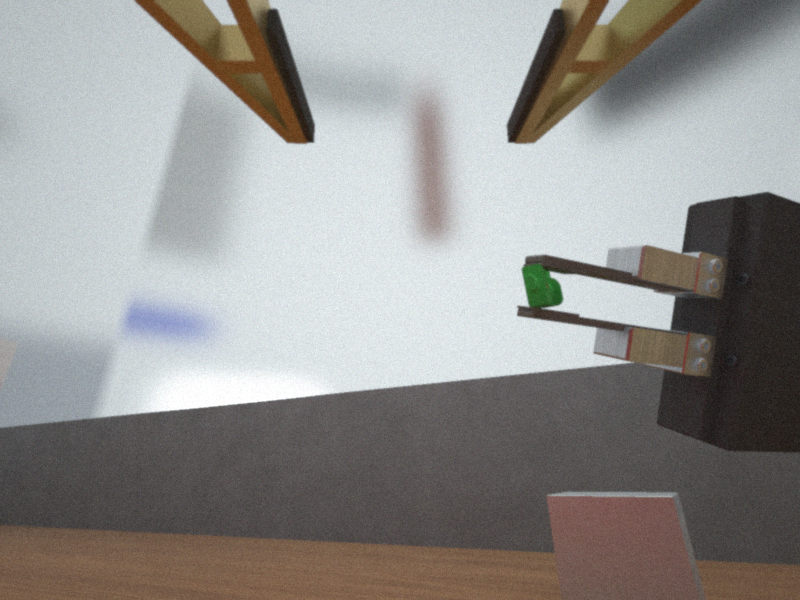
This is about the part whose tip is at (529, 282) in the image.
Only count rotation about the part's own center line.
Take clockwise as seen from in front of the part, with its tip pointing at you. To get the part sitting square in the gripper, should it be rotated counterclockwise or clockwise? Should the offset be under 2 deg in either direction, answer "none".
clockwise

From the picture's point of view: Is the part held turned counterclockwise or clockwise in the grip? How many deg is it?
19 deg counterclockwise

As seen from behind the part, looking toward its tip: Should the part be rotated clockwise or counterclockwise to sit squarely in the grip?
counterclockwise

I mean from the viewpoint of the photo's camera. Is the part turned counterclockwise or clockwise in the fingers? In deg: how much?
19 deg counterclockwise
